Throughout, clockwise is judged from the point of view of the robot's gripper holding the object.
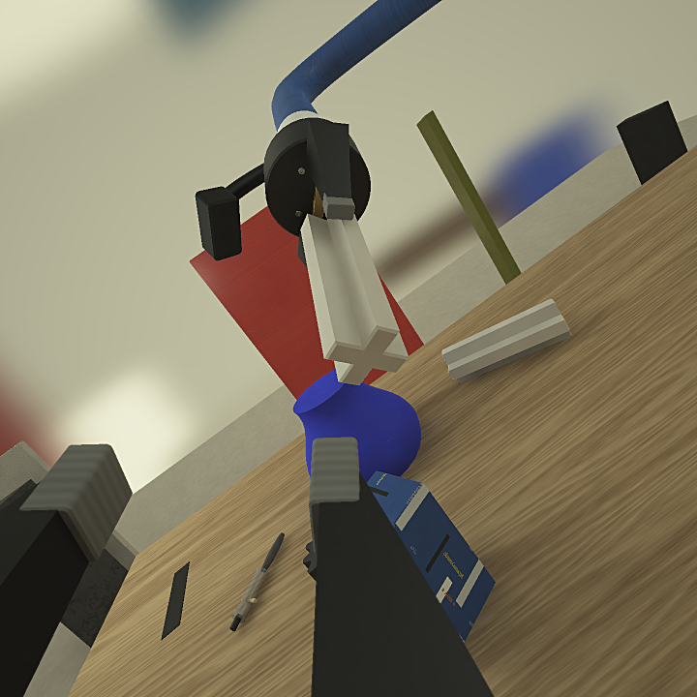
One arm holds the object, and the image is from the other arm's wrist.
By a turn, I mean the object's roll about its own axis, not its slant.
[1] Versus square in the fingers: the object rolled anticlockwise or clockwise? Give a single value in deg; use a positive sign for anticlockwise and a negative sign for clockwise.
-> 17
